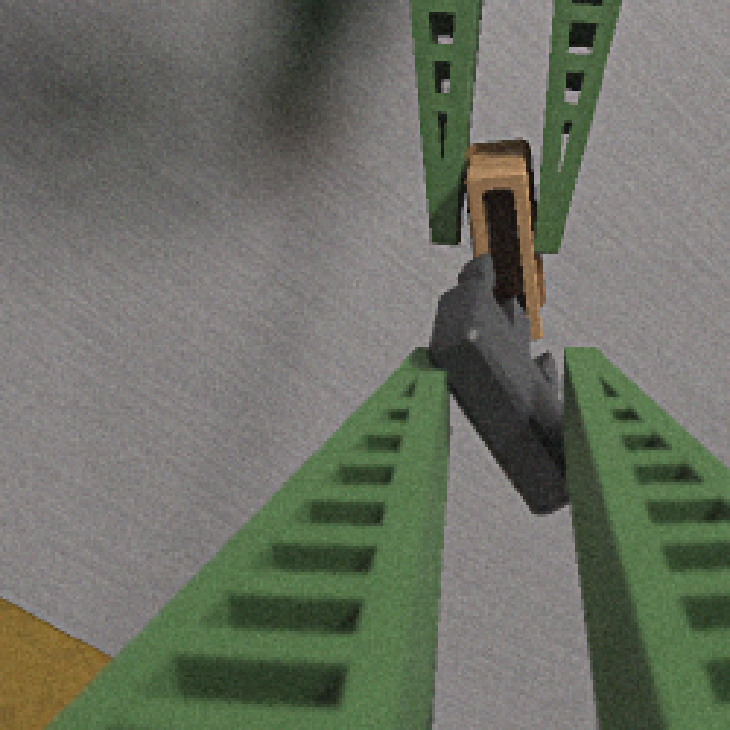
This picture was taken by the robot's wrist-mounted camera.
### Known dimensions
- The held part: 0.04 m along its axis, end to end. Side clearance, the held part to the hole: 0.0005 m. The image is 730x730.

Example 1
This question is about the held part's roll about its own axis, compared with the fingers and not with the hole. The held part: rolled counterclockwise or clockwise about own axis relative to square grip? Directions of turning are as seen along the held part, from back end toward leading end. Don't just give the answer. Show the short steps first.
Across its leading end, its midline runs from (498, 321) to (522, 308)
Square in the fingers, that would run from (496, 314) to (524, 314)
So it's rolled about 31° counterclockwise
Answer: Counterclockwise

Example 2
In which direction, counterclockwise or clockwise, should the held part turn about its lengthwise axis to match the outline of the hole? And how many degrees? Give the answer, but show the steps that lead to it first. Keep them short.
Across its leading end, its midline runs from (498, 321) to (522, 308)
Matched to the hole, that would run from (496, 316) to (524, 313)
So it's rolled about 24° counterclockwise
Answer: Clockwise, 24 deg

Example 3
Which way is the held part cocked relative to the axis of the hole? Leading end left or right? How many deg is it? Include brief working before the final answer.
Leading end at (510, 314)
30 mm back along its center line: (507, 394)
If it were straight, that would be at (512, 388)
The difference has a component of 5.2 px left
At about 7.25 px/mm, that's 5.2 / 7.25 = 0.7 mm
Its back end leans asin(0.7 / 30) = 1° that way, so its leading end points right
Answer: Right, 1 deg

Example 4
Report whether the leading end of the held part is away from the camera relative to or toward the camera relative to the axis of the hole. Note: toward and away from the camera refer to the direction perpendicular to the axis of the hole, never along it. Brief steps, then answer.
Leading end at (510, 314), hole at (505, 260)
Gap along the axis ≈ 15.0 mm
Pushed straight in, it lands at (509, 286)
Its miss has a component of 25.3 px away from the camera
Scale that way ≈ 5.38 px/mm
Offset = 25.3 / 5.38 = 4.7 mm
Answer: Away

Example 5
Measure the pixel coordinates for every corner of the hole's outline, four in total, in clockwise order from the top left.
(481, 190), (513, 187), (528, 328), (497, 331)

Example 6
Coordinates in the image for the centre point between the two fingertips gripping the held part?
(506, 391)

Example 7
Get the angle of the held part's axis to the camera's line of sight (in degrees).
22 deg

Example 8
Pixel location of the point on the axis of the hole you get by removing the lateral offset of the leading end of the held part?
(505, 287)
